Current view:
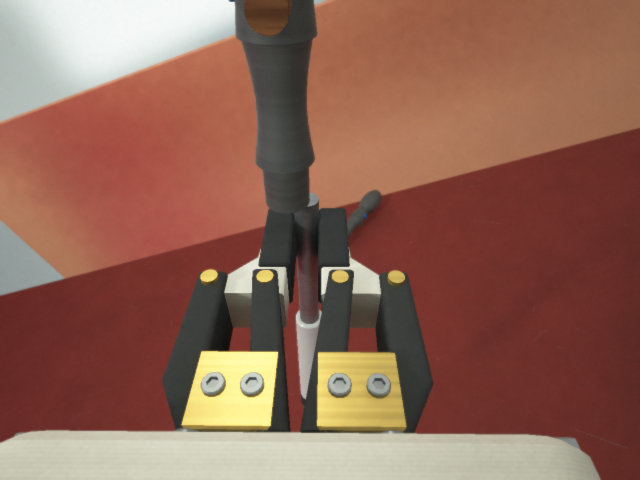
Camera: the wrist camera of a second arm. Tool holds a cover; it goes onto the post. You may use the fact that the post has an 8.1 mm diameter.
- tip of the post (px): x=306, y=199
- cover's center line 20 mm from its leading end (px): x=283, y=140
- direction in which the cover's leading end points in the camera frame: [0.00, 0.76, 0.65]
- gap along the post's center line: 2 mm
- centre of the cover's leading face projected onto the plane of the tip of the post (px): x=288, y=207

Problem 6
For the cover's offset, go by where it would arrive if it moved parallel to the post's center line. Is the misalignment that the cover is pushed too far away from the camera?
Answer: No

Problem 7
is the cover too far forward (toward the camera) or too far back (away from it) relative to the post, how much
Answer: too far forward, 4 mm
